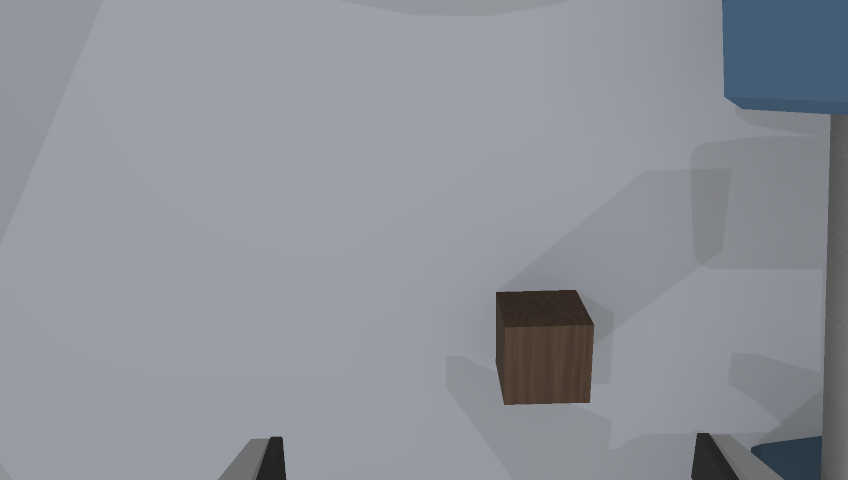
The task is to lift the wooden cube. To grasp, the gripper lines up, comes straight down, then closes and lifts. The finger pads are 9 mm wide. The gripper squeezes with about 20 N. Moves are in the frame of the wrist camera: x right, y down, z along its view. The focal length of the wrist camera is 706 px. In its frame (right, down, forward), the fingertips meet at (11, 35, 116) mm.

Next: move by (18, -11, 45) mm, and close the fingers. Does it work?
No.

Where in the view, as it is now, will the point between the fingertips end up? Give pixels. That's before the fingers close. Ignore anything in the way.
(551, 348)

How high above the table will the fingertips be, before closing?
25 mm

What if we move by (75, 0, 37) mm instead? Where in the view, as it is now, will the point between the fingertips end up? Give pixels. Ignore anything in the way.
(819, 403)

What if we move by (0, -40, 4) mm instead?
(486, 211)
